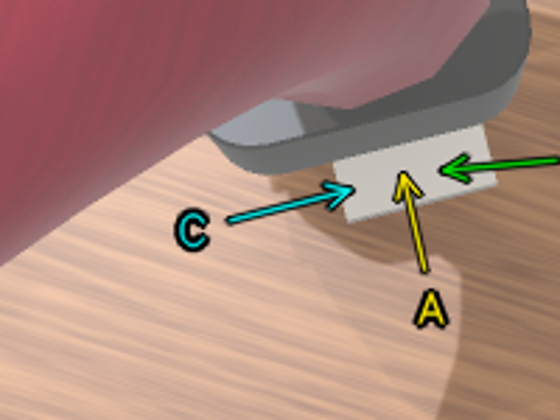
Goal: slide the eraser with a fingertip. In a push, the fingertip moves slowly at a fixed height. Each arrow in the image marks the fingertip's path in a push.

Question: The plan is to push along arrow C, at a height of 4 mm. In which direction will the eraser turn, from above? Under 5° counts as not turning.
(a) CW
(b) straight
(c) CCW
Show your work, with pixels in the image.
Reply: The push goes from (229, 220) to (349, 190).
In the image, it goes mostly right.
The center of mass is at (414, 173).
The push's line passes through the center of mass.
Pushing right, through the center of mass, slides it with almost no turn.
Answer: b
